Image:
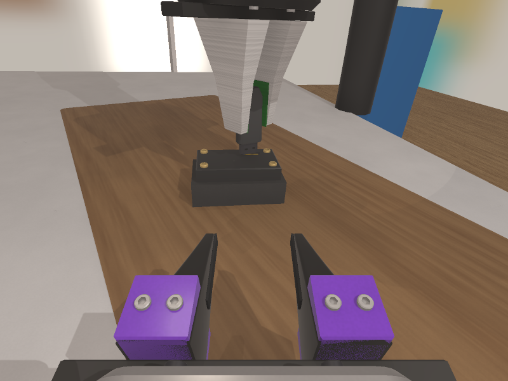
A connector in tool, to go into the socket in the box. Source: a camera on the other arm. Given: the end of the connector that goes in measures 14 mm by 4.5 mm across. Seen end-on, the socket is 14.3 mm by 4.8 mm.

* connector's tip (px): (248, 152)
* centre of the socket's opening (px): (251, 153)
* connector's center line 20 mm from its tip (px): (248, 127)
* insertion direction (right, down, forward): [-0.05, 0.86, 0.51]
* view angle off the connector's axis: 66°
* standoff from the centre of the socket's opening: 2.6 mm
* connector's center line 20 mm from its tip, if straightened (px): (249, 127)
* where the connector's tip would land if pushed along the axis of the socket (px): (248, 155)
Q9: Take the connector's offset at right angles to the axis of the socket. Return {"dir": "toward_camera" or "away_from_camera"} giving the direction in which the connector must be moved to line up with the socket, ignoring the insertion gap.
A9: {"dir": "away_from_camera"}
